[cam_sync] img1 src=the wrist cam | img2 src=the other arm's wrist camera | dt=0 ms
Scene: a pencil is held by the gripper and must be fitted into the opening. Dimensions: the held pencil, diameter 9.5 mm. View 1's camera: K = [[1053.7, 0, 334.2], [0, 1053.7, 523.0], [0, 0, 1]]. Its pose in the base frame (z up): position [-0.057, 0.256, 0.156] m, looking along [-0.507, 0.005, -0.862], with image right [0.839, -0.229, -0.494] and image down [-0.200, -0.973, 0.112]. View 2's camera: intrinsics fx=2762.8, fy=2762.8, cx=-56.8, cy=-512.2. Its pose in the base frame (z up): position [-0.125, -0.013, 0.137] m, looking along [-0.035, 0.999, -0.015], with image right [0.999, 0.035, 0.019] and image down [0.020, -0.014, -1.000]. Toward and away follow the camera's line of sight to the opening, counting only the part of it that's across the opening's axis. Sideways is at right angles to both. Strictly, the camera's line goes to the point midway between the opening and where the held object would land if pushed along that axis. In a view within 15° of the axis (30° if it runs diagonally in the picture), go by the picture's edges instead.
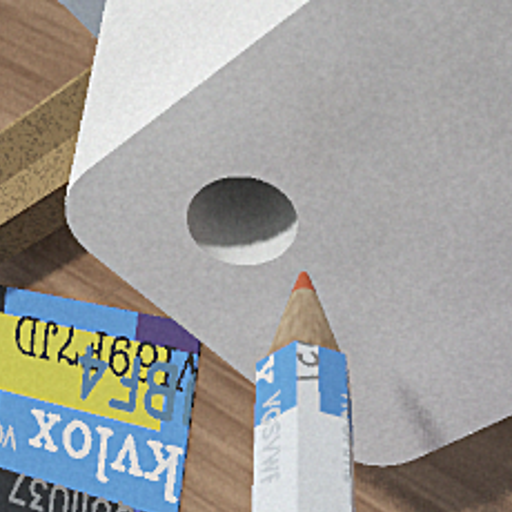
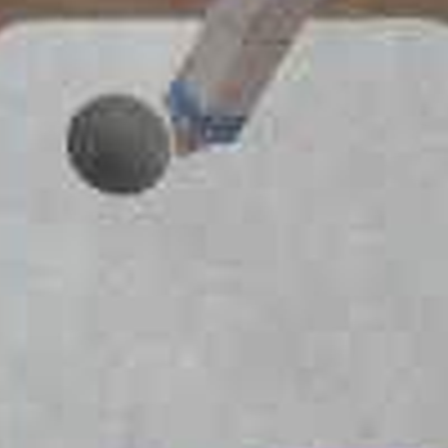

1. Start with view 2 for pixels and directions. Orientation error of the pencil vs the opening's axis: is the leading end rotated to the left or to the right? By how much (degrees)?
1 degree left

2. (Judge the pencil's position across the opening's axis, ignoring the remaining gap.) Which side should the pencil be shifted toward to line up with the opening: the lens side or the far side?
the far side

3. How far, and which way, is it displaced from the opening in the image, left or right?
6.4 mm right

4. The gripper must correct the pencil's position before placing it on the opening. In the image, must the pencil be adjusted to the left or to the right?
To the left
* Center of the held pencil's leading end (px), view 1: (303, 275)
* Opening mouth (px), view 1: (242, 222)
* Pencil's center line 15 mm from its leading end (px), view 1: (304, 386)
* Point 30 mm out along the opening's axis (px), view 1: (229, 447)
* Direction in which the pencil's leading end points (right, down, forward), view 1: [-0.02, -0.82, 0.57]
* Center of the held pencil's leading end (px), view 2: (181, 152)
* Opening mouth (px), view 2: (119, 144)
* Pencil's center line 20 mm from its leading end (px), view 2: (220, 81)
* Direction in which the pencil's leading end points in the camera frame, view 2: [-0.12, 0.56, 0.82]
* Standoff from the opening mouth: 8.0 mm
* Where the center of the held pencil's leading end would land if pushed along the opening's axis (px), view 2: (168, 178)
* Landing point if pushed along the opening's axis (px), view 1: (304, 222)
